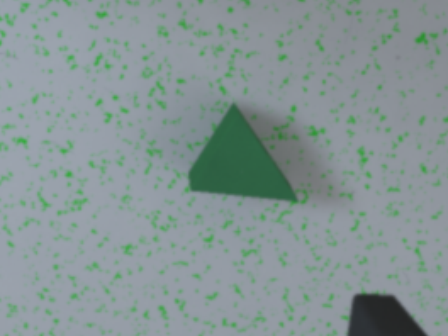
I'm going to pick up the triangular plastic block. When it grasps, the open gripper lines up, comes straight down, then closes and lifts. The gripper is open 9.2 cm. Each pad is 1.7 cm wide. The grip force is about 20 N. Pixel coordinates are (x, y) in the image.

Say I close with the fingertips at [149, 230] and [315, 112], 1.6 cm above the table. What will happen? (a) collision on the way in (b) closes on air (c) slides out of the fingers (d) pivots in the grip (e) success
e
